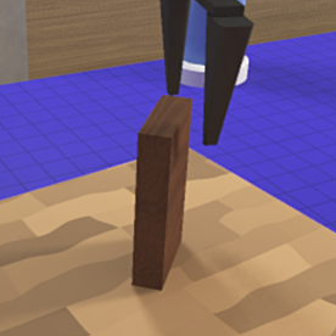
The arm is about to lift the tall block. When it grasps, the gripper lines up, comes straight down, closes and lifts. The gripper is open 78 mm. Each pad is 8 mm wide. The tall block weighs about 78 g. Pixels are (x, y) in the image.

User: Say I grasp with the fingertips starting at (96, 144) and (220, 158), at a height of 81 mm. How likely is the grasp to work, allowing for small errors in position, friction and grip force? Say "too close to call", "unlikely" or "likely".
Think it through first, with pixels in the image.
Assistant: Way in: clear.
The fingers overlap it by 25 mm from their tips.
Width at the pads: 20 mm
Once gripped, the pads press on it head-on.
Weight: about 78 g
Center of mass: (162, 192), 1 mm horizontally from the middle of where it's gripped
The pads can hold that.
Answer: likely
